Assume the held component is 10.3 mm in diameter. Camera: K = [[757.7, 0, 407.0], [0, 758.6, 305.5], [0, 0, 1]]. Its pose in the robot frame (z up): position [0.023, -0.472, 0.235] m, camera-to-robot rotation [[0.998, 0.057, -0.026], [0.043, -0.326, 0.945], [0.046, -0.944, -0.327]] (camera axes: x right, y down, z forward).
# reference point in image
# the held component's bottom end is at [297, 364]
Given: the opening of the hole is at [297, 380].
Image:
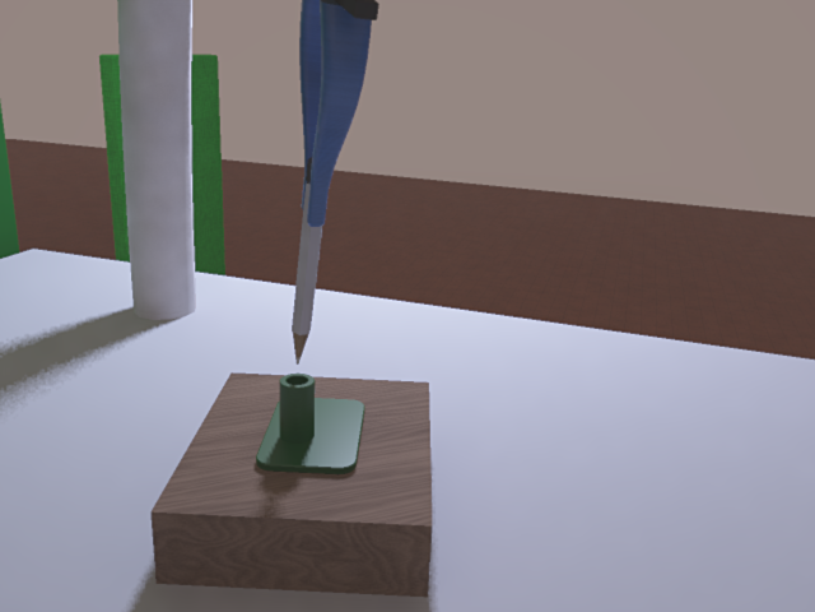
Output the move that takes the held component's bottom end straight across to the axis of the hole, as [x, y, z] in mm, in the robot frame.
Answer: [0.8, -5.4, 0.0]

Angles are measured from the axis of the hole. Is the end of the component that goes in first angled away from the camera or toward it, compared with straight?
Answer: away

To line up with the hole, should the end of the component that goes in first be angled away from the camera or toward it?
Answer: toward

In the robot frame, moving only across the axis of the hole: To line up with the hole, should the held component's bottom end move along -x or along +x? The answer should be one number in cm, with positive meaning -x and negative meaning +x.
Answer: -0.08

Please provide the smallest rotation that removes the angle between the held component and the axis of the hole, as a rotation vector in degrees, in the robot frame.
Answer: [-9, -7, 0]

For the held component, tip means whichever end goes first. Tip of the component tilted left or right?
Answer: Left

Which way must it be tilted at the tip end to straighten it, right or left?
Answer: right
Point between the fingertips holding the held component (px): [312, 218]
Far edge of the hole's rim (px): [297, 375]
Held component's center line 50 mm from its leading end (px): [306, 276]
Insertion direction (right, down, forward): [-0.05, 0.94, 0.33]
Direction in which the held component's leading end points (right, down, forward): [-0.16, 0.87, 0.47]
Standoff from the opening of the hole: 0.62 cm
